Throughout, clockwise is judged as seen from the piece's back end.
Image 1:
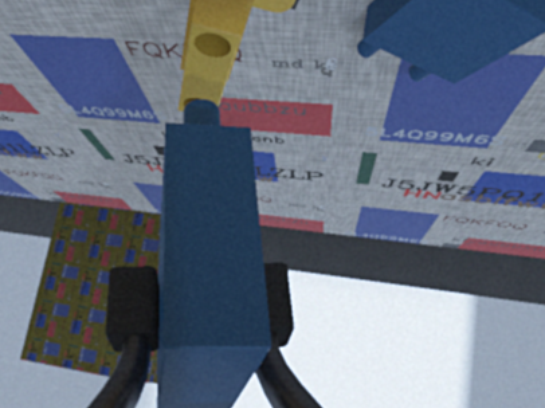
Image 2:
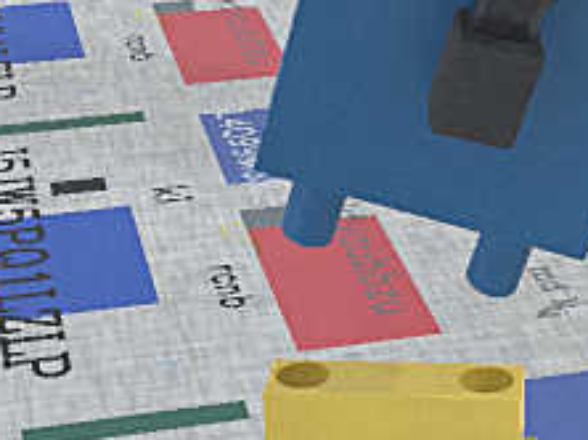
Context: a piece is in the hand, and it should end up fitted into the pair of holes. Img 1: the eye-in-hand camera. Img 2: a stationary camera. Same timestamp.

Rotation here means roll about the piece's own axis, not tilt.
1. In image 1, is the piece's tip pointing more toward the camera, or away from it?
Away
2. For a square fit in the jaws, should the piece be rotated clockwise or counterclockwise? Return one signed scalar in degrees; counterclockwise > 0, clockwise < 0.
6.0
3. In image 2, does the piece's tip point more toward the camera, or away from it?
Away
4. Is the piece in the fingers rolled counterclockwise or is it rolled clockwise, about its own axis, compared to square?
Clockwise
